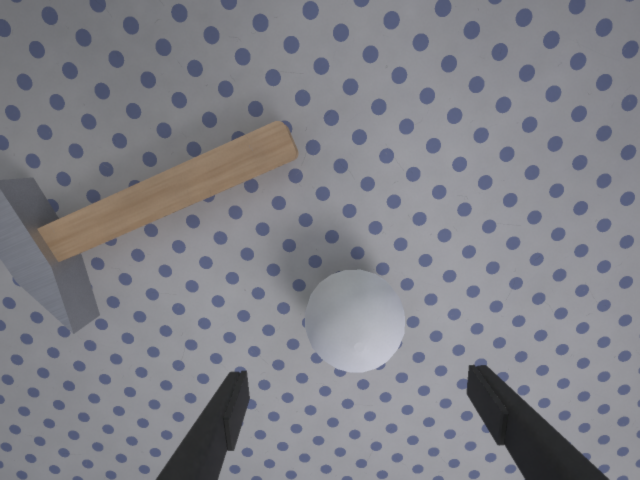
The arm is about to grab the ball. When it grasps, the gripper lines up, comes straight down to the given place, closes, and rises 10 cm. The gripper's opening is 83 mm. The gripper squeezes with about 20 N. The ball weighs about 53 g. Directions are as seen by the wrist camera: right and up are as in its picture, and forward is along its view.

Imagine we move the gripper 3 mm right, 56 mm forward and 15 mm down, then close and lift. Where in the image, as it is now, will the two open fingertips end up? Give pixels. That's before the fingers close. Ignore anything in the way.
(276, 365) and (426, 361)

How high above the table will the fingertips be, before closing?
36 mm

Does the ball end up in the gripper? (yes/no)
no

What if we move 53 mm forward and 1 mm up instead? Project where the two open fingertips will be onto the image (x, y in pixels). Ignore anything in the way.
(269, 340) and (422, 336)

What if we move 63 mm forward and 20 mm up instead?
(272, 300) and (417, 296)
